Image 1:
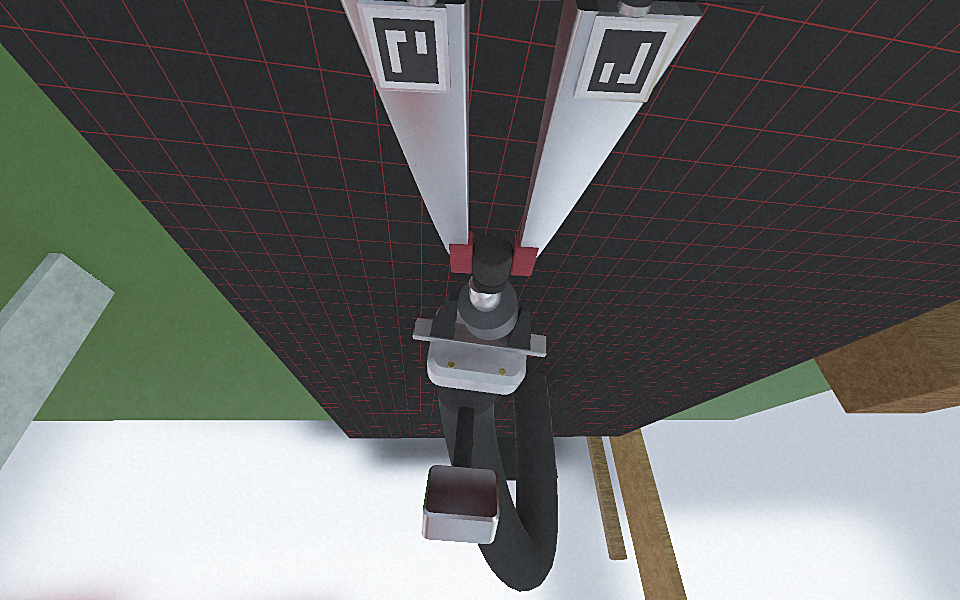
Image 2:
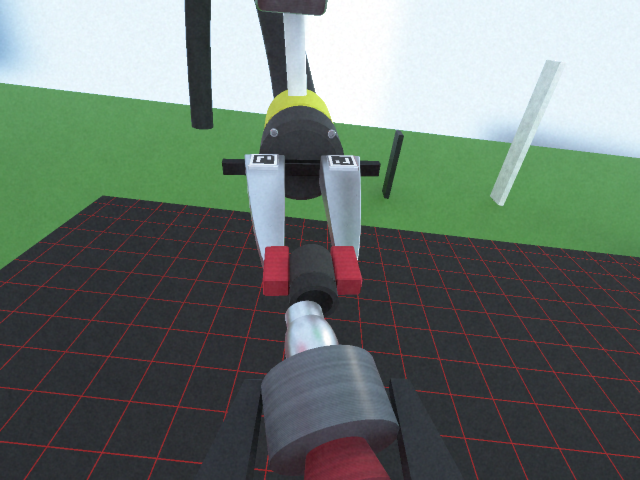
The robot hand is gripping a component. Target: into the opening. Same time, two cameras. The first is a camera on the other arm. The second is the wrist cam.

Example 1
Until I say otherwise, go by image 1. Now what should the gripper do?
Tilt the component's back end 9° left and 5° toward the camera, pivoting on its leading end. Move the component 4.1 mm right. Then push it straight in.
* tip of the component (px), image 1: (481, 282)
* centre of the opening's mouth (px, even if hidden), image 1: (490, 278)
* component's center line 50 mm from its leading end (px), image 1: (491, 317)
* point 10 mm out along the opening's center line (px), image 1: (489, 289)
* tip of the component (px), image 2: (303, 312)
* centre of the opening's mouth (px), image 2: (314, 303)
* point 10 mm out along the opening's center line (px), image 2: (316, 326)
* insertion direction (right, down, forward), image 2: [-0.06, -0.59, 0.80]
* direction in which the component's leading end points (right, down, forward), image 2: [-0.21, -0.65, 0.73]
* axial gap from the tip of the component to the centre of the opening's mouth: 3.7 mm
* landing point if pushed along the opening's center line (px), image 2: (302, 304)
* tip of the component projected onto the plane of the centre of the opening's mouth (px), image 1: (481, 278)
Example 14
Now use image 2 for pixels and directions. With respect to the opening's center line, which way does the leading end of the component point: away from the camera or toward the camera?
toward
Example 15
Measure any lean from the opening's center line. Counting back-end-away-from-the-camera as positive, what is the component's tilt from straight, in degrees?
5 degrees
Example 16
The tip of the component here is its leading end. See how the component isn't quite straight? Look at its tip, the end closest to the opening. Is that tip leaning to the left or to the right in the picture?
Left
